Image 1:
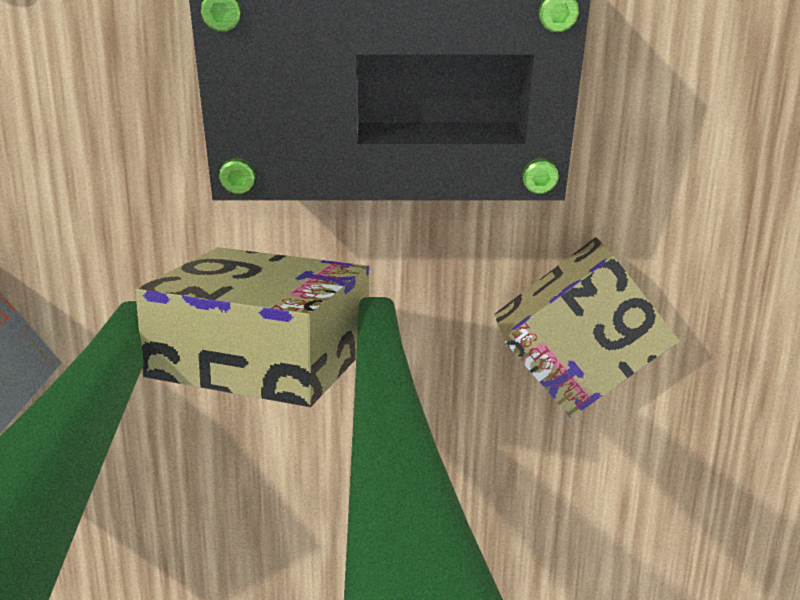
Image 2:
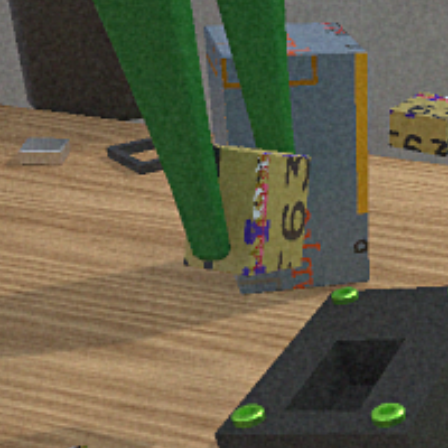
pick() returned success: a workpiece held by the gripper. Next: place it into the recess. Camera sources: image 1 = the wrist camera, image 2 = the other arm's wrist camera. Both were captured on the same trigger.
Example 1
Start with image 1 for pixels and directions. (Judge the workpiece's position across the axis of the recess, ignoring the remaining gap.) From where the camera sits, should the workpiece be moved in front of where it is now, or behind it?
in front
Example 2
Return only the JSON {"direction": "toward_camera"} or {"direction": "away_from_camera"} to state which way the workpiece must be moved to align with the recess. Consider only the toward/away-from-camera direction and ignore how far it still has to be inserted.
{"direction": "toward_camera"}
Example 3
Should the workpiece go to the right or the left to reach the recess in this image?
The right
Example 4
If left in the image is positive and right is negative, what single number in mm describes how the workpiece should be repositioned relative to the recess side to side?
-27.0 mm
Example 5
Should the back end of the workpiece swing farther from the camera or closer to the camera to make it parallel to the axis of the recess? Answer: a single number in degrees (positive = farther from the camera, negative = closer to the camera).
+12
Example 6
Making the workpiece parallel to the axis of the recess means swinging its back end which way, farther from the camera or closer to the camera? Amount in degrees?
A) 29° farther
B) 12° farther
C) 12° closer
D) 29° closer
B
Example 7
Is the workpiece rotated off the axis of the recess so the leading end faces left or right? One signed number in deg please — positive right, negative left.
+20
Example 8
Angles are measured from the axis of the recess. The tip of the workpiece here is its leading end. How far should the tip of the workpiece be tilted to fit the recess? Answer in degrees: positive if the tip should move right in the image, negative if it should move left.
-20°
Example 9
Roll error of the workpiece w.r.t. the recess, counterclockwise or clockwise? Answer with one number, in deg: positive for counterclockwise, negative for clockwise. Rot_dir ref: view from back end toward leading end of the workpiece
+1
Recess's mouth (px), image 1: (443, 100)
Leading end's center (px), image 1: (292, 295)
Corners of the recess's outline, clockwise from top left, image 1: (355, 54), (534, 54), (525, 143), (357, 143)
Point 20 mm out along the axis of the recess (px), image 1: (451, 140)
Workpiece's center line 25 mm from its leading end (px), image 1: (227, 343)
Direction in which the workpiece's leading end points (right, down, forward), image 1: [0.32, -0.31, 0.89]
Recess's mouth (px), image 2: (346, 373)
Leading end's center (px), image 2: (245, 266)
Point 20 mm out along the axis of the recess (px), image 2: (326, 287)
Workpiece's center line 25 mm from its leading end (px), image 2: (253, 158)
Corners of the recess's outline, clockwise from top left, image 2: (336, 340), (405, 338), (358, 410), (283, 411)
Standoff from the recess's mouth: 14.3 mm
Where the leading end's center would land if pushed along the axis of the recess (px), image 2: (260, 320)
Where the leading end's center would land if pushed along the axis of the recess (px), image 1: (298, 259)
